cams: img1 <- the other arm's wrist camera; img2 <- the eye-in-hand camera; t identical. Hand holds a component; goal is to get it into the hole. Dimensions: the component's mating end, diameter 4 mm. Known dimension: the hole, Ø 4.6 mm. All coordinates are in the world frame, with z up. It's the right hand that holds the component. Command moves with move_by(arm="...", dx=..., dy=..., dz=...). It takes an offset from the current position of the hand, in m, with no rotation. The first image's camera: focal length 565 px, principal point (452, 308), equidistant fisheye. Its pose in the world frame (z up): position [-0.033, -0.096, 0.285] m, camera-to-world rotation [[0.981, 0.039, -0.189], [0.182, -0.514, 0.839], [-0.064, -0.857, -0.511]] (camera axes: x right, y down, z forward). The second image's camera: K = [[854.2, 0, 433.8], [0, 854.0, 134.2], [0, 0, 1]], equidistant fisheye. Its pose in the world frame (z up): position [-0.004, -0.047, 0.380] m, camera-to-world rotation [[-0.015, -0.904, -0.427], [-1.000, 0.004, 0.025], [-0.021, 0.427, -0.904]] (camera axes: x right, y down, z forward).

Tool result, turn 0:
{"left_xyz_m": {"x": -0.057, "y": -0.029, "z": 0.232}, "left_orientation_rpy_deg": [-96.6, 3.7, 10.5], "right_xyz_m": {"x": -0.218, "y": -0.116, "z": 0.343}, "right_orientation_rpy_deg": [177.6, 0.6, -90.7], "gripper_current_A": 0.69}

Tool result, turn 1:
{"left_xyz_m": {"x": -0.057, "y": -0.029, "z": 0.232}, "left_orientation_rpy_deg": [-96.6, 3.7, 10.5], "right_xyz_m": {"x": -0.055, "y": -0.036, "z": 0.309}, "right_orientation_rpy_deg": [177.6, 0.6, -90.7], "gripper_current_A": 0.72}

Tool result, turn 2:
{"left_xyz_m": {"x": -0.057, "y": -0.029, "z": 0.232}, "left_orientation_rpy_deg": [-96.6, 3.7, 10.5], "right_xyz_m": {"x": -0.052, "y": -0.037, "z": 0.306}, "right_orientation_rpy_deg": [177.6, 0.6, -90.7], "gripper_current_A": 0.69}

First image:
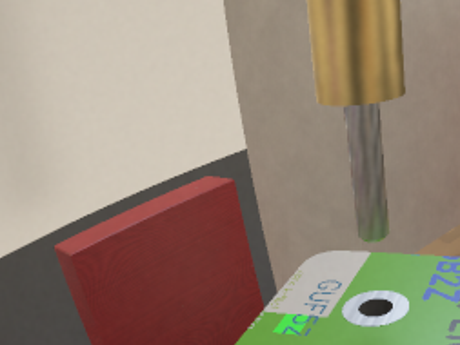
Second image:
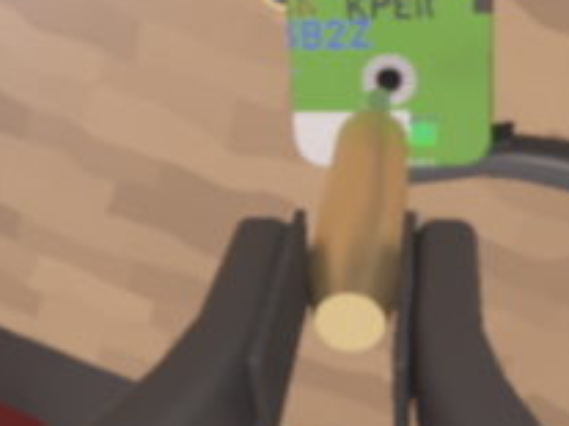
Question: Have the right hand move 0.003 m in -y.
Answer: move_by(arm="right", dx=0.000, dy=-0.003, dz=0.000)
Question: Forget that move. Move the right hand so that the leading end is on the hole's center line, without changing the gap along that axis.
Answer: move_by(arm="right", dx=0.000, dy=-0.001, dz=0.000)
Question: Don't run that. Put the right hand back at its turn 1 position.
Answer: move_by(arm="right", dx=-0.003, dy=0.001, dz=0.003)
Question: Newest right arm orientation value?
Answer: [177.6, 0.6, -90.7]
